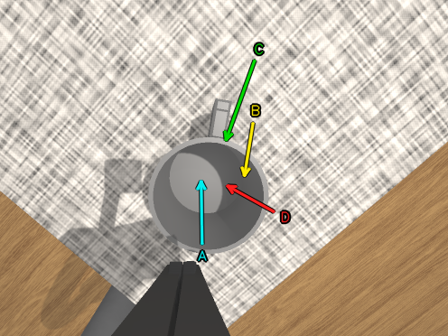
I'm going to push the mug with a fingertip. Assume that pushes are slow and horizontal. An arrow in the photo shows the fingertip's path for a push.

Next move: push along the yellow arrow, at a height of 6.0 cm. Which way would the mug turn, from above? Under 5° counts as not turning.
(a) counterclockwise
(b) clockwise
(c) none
b
